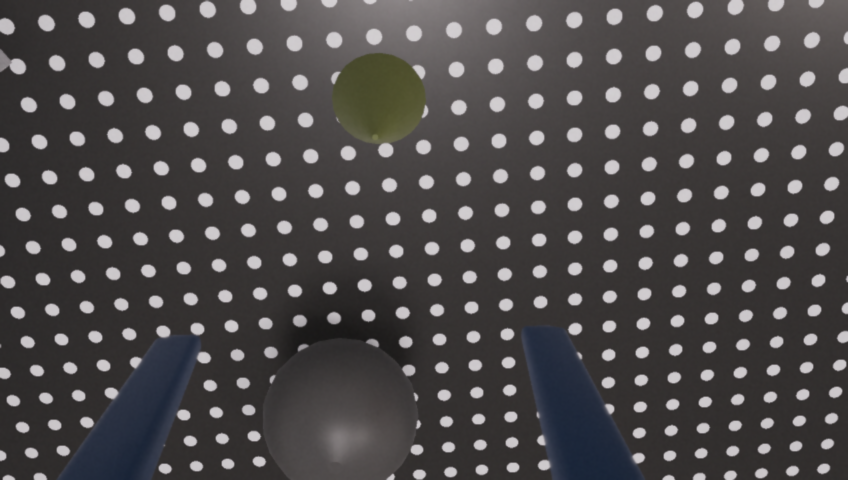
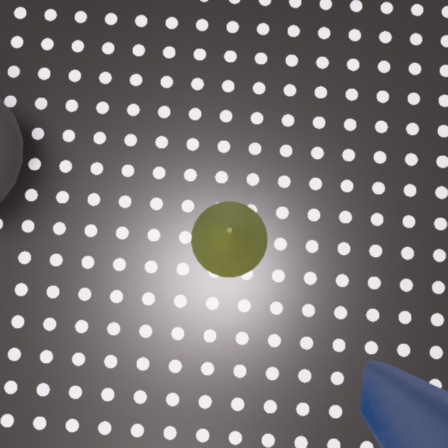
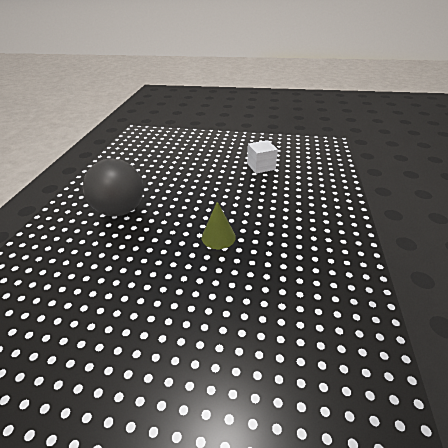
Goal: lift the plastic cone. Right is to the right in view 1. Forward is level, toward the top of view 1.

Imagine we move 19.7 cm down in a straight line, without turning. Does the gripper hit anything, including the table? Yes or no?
No
